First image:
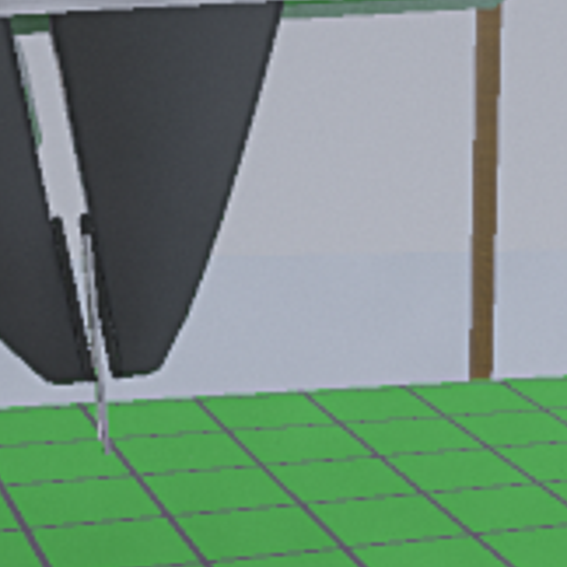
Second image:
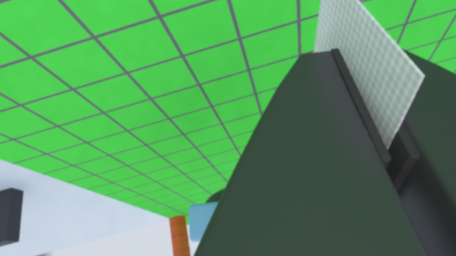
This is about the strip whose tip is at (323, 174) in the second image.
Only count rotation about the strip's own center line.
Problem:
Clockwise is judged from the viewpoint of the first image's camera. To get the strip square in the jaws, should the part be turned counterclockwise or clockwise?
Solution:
counterclockwise
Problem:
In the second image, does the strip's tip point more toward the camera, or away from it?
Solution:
away
